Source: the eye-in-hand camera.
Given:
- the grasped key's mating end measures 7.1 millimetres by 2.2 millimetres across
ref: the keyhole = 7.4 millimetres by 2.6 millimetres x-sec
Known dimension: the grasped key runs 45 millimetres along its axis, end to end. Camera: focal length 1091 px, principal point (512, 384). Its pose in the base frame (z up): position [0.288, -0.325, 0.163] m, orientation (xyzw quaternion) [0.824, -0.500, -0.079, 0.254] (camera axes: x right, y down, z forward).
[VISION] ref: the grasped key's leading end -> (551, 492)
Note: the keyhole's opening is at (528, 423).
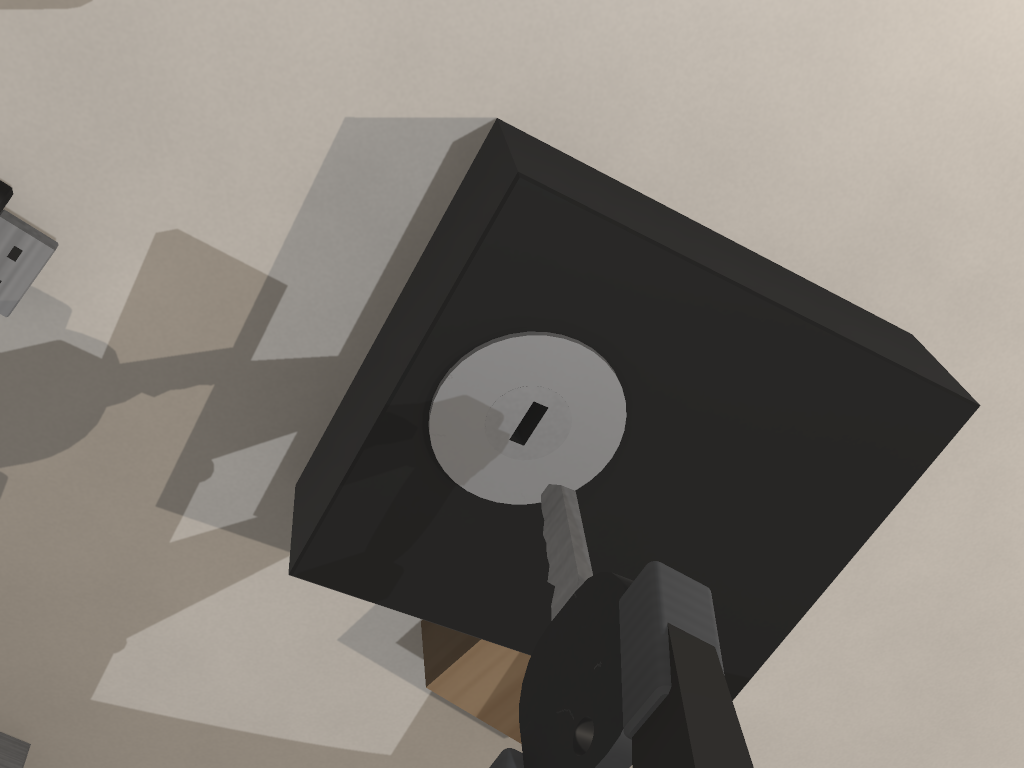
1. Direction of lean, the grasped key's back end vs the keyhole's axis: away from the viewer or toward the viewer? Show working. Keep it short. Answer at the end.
If it were straight, the grasped key would be seen about 37° from end-on
It's seen about 40° from end-on
Its back end leans 40 - 37 = 3° away from the viewer, so its tip points toward the viewer
So: Away

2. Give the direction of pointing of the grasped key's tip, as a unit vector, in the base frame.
[0.07, -0.01, -1.00]

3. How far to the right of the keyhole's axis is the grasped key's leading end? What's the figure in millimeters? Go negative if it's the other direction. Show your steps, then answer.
Tip at (551, 492), keyhole at (528, 423)
Gap along the axis ≈ 18.3 mm
Pushed straight in, it lands at (532, 420)
Its miss has a component of 4.5 px to the right
Scale that way ≈ 6.71 px/mm
Offset = 4.5 / 6.71 = 0.7 mm
So: 0.7

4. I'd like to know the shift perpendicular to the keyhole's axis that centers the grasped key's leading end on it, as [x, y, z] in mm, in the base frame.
[-0.7, 0.3, 0.0]

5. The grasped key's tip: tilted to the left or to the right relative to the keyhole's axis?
Right

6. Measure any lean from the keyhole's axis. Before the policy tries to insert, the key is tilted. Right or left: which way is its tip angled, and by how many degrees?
Right, 3 degrees

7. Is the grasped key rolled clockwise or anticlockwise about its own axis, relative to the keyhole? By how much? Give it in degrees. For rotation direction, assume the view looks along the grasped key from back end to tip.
0 degrees

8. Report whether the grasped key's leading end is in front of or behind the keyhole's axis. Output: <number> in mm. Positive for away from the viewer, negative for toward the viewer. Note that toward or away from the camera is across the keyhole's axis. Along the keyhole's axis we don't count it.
-0.3

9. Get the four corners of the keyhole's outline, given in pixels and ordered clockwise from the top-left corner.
(533, 401), (548, 407), (524, 445), (509, 439)

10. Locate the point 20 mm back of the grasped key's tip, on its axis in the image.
(570, 598)

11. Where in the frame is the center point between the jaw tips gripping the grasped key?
(589, 690)

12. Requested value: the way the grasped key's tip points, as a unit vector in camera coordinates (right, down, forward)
[-0.08, -0.55, 0.83]

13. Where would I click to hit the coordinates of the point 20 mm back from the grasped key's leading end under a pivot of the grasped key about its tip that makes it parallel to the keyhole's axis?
(578, 590)
